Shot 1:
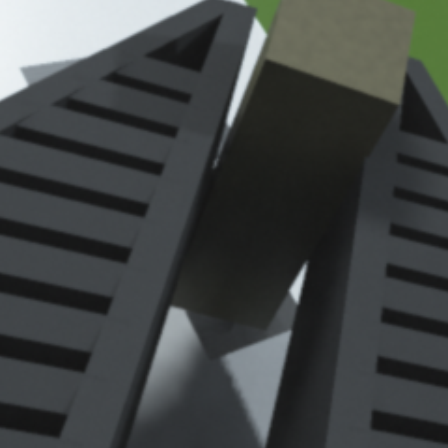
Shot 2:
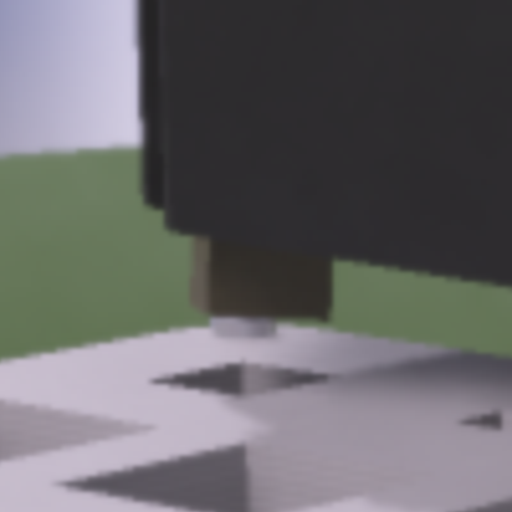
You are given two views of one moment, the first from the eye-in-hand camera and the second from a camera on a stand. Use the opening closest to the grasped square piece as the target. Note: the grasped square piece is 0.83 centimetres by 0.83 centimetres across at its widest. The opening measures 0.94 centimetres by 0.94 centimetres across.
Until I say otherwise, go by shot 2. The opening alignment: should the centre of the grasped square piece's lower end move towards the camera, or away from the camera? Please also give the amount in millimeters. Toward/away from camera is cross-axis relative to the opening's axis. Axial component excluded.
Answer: Away, 1.2 mm
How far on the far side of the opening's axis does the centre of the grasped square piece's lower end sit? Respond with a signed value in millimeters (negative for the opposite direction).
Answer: -1.2
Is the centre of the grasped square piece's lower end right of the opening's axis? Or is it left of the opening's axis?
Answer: Right
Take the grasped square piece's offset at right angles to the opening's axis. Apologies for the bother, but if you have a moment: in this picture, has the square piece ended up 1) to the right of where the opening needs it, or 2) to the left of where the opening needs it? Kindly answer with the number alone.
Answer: 1
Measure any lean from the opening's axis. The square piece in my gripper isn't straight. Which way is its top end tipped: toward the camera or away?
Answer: Away from the camera.
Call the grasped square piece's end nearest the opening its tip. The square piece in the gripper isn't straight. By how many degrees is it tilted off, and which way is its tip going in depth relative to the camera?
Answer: 4°, tip toward the camera
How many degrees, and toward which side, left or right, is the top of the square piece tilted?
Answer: 4 degrees, right
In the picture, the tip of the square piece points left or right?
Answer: left
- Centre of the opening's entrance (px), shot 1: [237, 298]
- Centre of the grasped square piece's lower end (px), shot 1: [228, 275]
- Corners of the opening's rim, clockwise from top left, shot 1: [164, 273], [262, 243], [308, 323], [210, 360]
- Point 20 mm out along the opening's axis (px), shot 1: [286, 158]
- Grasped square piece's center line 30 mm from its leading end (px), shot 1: [333, 58]
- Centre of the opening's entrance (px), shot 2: [243, 379]
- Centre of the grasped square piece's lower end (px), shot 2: [259, 312]
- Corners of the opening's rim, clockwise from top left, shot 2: [143, 380], [242, 361], [342, 377], [244, 397]
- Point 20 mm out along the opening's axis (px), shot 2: [234, 80]
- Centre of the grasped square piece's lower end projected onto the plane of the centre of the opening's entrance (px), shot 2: [261, 382]
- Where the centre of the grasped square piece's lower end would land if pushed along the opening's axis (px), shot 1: [219, 304]
